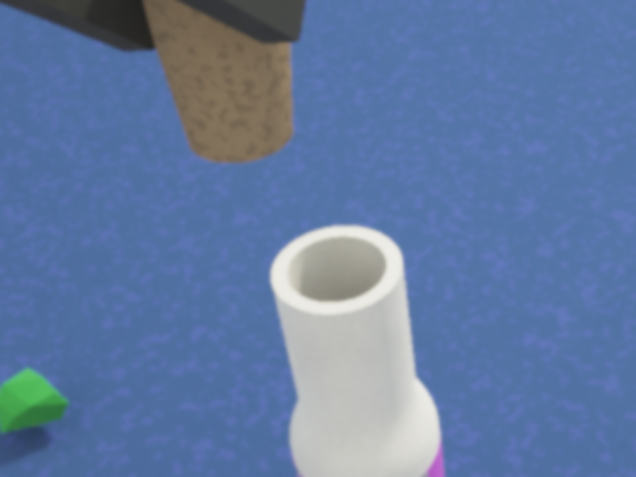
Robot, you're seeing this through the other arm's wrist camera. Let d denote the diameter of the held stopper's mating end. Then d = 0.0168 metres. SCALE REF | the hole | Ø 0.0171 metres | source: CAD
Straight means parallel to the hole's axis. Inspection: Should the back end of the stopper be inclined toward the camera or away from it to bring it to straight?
The back end should be inclined 3° toward the camera.

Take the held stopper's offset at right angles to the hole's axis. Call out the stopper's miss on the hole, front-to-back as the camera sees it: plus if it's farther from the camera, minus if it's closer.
-12.2 mm

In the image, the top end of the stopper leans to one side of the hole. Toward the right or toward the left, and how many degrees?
Toward the right, 2°

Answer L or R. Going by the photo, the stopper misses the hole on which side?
L

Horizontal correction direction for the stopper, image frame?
right
